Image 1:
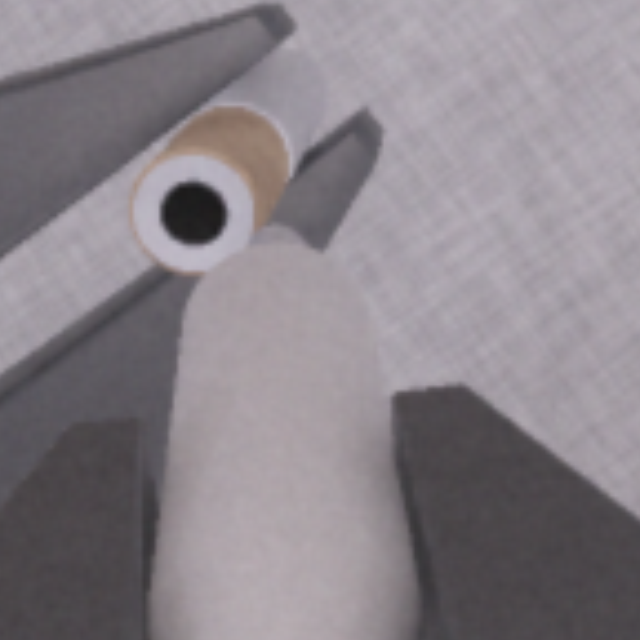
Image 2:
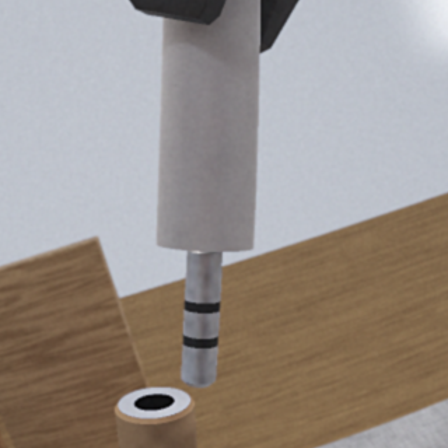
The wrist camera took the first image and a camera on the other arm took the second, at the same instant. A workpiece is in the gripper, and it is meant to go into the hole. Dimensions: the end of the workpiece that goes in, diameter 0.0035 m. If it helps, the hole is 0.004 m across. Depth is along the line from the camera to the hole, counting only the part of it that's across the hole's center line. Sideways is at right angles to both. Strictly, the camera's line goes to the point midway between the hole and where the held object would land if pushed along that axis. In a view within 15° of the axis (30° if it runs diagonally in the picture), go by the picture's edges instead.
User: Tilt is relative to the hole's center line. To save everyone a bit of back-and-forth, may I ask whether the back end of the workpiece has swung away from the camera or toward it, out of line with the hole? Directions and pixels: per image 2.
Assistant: Away
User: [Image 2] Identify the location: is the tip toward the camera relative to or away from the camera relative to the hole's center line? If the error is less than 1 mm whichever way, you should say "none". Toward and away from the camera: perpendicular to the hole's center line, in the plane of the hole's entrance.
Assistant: away
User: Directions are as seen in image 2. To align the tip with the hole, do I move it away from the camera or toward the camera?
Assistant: toward
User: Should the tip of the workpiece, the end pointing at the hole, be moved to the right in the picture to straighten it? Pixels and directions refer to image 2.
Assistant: Yes
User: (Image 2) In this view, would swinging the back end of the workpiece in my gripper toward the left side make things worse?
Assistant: No
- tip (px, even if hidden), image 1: [275, 251]
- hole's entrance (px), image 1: [193, 213]
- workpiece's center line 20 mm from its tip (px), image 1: [278, 371]
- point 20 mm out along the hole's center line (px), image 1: [127, 303]
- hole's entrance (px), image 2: [154, 402]
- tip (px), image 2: [198, 383]
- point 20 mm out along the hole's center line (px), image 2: [135, 197]
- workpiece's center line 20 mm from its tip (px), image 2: [207, 183]
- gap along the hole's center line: 0.5 mm
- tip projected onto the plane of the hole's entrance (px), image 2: [198, 387]
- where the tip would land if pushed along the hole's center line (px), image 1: [276, 249]
